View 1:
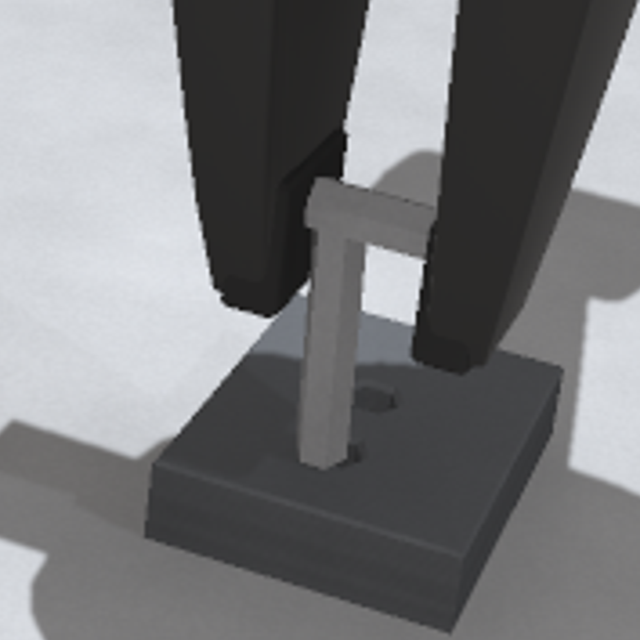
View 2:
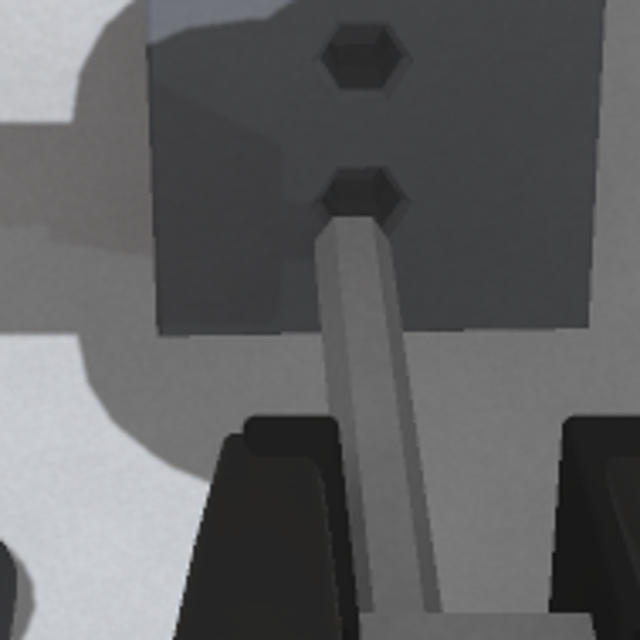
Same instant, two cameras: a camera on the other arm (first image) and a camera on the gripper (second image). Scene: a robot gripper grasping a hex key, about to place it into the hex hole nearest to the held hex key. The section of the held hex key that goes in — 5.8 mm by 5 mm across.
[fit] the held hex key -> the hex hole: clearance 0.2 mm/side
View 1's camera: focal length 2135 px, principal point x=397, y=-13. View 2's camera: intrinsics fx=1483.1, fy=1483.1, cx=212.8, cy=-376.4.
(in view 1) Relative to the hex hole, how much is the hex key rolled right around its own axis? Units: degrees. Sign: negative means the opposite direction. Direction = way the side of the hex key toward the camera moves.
-1

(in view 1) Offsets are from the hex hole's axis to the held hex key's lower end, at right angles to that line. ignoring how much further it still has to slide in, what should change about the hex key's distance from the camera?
make it farther

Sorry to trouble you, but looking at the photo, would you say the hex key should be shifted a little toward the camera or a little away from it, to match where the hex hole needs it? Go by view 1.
away

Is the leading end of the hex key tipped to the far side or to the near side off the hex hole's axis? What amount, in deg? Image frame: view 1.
9° to the far side

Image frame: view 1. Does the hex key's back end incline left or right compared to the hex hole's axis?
Left

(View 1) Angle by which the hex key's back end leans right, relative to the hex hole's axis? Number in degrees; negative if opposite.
-2

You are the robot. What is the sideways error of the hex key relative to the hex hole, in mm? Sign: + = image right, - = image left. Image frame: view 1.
-1 mm
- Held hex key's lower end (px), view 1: x=320, y=453
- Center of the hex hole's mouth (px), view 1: x=335, y=448
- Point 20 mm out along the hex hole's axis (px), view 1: x=359, y=281
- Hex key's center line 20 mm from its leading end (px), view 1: x=334, y=300
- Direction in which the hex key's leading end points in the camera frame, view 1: [-0.09, 0.88, 0.47]
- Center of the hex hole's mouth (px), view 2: x=361, y=204
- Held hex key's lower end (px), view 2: x=351, y=238
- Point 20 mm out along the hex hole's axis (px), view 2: x=392, y=406
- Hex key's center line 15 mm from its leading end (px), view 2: x=371, y=413
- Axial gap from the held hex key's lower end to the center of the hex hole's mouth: 0 mm
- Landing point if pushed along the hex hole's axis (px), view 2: x=350, y=233
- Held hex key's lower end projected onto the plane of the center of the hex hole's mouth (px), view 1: x=320, y=457

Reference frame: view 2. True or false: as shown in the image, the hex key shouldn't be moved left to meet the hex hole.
True
